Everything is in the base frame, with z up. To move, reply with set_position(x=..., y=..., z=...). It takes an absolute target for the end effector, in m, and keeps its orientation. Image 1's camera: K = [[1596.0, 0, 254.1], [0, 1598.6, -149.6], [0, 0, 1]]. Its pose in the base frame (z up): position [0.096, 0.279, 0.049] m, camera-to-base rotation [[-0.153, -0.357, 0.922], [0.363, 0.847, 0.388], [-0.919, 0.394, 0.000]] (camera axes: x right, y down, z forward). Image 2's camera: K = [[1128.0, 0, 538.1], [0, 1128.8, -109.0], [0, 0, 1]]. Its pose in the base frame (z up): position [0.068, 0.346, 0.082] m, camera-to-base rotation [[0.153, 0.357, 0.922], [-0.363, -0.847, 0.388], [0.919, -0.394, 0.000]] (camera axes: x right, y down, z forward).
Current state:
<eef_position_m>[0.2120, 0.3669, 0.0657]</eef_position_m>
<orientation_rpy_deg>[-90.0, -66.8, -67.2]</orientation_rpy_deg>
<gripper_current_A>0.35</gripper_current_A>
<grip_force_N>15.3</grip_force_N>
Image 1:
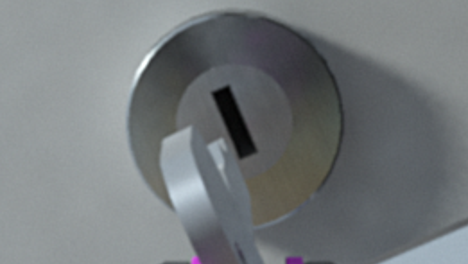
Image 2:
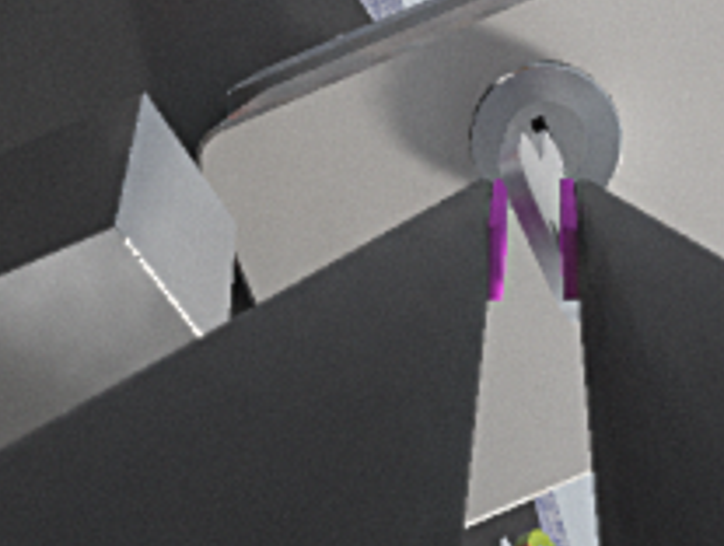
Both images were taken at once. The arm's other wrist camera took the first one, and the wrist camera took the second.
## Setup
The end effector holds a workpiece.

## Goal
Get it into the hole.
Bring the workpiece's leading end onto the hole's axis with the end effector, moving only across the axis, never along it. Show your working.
Now at [0.2120, 0.3669, 0.0657]
Move by [0.0004, -0.0011, -0.0015]
x: 0.2120 + 0.0004 = 0.2124
y: 0.3669 - 0.0011 = 0.3658
z: 0.0657 - 0.0015 = 0.0642
So: set_position(x=0.2124, y=0.3658, z=0.0642)
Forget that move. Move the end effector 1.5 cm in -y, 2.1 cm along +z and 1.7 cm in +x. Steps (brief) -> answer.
Now at [0.2120, 0.3669, 0.0657]
Move by [0.0170, -0.0150, 0.0210]
x: 0.2120 + 0.0170 = 0.2290
y: 0.3669 - 0.0150 = 0.3519
z: 0.0657 + 0.0210 = 0.0867
So: set_position(x=0.2290, y=0.3519, z=0.0867)
